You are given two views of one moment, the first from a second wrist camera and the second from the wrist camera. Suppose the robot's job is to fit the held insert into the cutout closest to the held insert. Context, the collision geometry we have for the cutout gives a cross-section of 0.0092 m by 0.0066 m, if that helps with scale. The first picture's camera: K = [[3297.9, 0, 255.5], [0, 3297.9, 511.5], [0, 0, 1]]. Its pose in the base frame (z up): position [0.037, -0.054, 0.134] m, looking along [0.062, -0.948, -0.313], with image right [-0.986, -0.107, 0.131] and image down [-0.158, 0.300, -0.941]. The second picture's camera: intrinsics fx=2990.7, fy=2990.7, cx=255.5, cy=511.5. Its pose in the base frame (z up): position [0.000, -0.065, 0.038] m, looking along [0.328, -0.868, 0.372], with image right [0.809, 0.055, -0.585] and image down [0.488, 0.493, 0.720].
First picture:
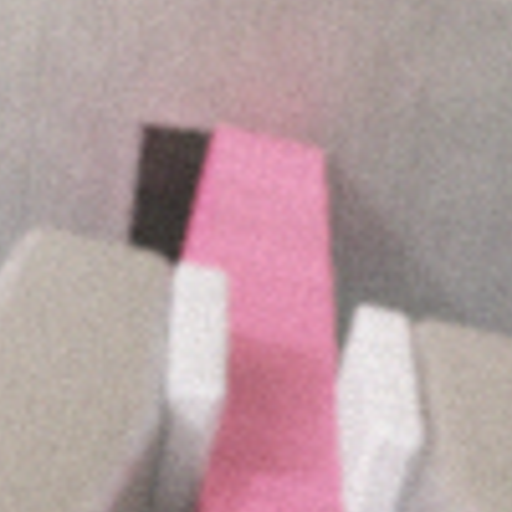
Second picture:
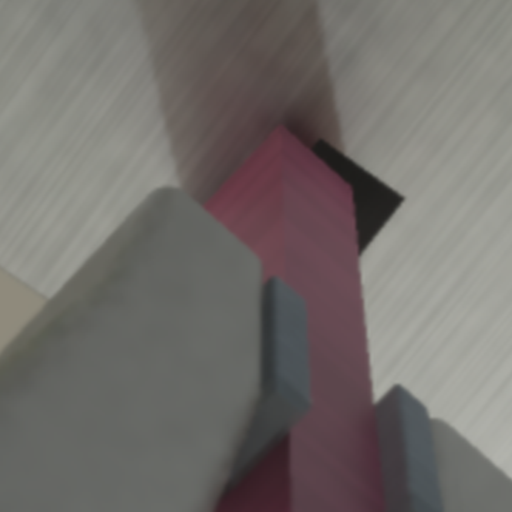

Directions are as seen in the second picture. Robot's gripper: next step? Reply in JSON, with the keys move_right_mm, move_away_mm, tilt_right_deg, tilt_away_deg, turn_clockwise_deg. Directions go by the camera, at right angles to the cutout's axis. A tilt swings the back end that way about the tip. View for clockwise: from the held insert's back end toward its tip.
{"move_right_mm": 3.2, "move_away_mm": 1.2, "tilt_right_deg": -2, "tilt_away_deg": 3, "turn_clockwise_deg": -7}

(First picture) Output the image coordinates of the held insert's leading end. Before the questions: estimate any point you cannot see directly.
(250, 207)

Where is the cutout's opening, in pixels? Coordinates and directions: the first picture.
(190, 209)

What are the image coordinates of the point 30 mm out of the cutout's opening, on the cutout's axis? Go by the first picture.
(182, 352)

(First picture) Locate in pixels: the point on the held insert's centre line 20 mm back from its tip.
(250, 324)

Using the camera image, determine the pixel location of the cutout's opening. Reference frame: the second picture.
(319, 224)

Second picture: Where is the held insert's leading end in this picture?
(268, 204)

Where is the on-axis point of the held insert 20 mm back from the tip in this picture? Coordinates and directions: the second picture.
(270, 307)

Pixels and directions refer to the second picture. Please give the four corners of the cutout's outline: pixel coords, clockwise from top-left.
(320, 137), (406, 198), (317, 309), (232, 250)

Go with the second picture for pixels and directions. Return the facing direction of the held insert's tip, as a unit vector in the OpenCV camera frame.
[0.00, -0.38, 0.92]

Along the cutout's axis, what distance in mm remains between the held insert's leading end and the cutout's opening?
0.5 mm

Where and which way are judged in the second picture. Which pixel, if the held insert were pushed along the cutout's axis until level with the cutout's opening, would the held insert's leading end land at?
(269, 201)

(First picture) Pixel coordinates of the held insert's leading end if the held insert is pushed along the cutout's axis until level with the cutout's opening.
(250, 205)

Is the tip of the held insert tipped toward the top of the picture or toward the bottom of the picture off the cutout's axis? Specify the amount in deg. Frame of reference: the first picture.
4° up
